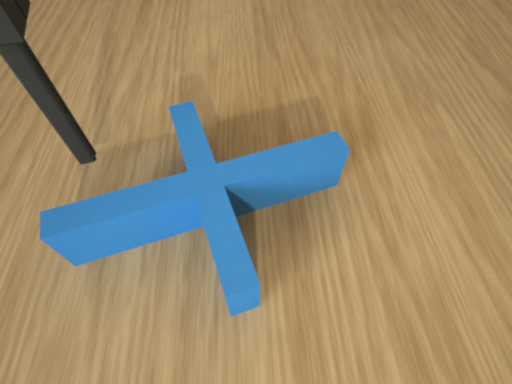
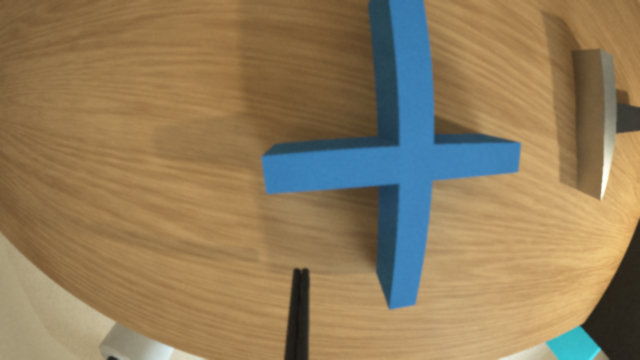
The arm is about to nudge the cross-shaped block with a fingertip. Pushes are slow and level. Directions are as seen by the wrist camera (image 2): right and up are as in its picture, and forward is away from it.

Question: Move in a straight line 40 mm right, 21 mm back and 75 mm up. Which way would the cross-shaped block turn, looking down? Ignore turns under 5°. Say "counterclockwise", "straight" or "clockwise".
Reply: clockwise
